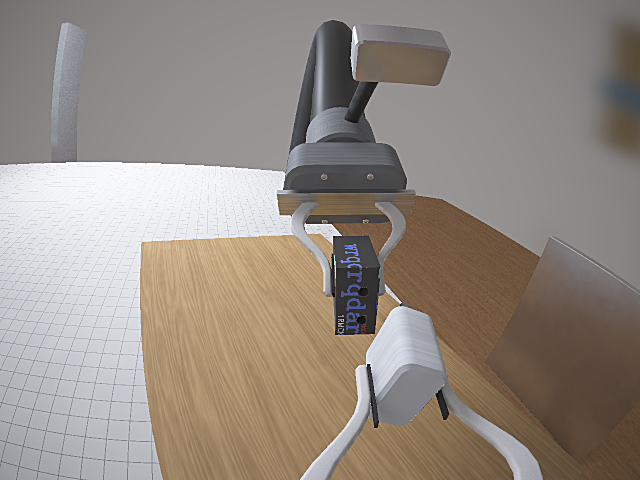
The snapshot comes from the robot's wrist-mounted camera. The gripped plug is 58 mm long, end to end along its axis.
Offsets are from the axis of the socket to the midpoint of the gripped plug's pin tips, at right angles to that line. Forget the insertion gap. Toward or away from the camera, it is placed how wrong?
Too far away from the camera
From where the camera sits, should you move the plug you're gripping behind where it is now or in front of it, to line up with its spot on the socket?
In front
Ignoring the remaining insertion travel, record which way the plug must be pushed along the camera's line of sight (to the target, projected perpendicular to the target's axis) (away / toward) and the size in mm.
Toward, 8.9 mm
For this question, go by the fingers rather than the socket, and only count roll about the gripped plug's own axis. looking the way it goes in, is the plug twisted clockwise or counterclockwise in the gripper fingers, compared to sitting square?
clockwise
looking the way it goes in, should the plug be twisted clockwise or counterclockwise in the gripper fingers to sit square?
counterclockwise
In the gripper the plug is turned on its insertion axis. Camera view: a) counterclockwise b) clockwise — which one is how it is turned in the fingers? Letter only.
b
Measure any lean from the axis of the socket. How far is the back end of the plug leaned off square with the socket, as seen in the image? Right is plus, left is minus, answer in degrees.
-6°
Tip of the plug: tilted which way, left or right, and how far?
6° to the right
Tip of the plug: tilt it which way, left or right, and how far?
6° to the left
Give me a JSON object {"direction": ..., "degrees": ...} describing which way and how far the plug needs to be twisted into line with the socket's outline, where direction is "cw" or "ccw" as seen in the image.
{"direction": "ccw", "degrees": 21}
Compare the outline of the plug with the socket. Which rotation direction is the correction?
Counterclockwise
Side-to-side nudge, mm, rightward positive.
-15.7 mm
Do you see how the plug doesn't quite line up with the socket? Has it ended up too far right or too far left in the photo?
It's ended up too far right.
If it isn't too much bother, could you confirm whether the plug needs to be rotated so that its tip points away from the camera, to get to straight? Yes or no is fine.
No
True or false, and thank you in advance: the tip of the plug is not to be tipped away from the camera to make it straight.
True
